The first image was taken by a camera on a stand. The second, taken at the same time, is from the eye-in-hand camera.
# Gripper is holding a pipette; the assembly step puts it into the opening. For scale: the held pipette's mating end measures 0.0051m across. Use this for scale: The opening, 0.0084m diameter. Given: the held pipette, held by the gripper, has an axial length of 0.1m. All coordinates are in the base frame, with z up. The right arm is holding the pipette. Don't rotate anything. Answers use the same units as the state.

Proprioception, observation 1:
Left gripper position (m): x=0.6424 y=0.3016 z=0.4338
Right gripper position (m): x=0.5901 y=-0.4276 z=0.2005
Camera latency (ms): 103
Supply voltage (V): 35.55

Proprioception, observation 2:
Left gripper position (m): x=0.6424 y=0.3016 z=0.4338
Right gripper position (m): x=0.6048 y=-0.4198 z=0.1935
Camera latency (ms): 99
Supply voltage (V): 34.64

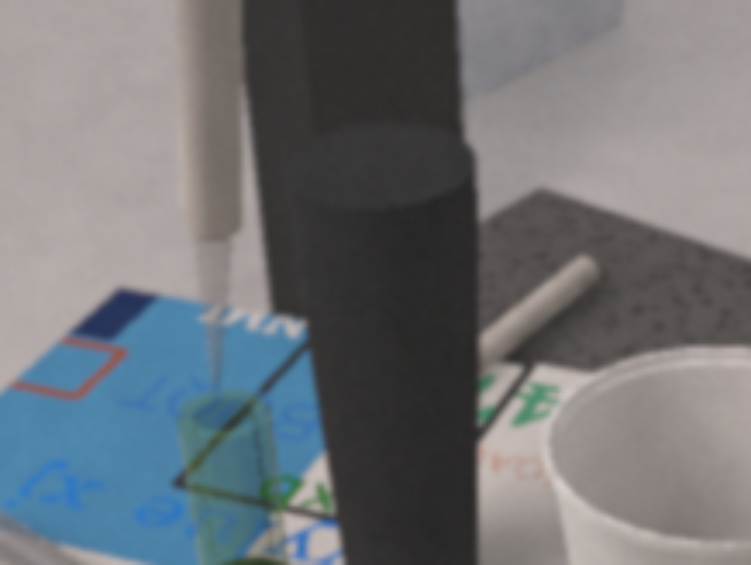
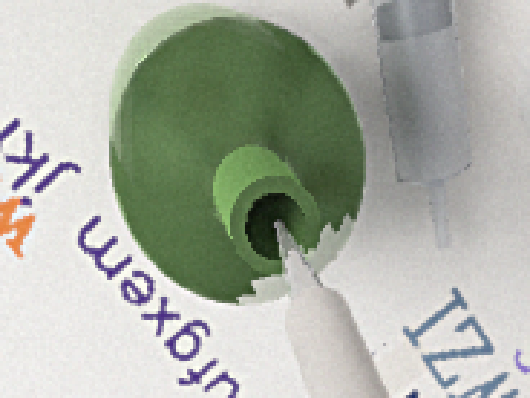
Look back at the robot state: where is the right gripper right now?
x=0.6048 y=-0.4198 z=0.1935

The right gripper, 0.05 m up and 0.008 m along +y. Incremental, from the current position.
x=0.0000 y=0.0080 z=0.0500

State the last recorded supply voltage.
34.64 V
